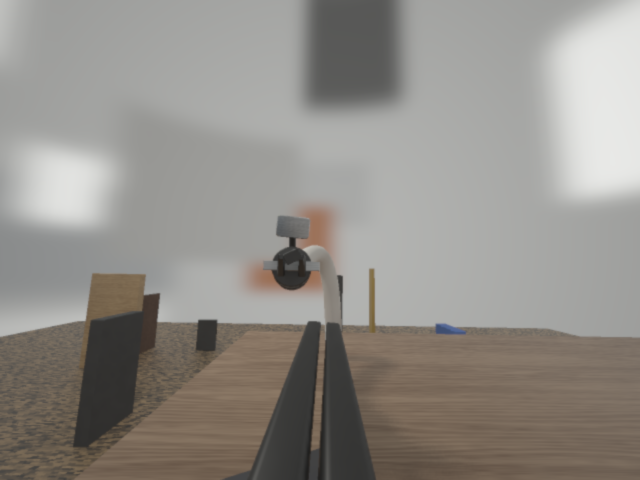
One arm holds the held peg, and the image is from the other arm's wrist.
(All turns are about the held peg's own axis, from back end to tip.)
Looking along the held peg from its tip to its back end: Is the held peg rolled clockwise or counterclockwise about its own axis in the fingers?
Counterclockwise
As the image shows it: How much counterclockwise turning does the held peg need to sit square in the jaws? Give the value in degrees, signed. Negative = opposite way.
-27
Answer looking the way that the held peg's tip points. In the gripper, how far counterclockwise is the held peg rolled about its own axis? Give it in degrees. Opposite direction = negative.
-27
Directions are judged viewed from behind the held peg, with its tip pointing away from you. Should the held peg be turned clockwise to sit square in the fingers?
No
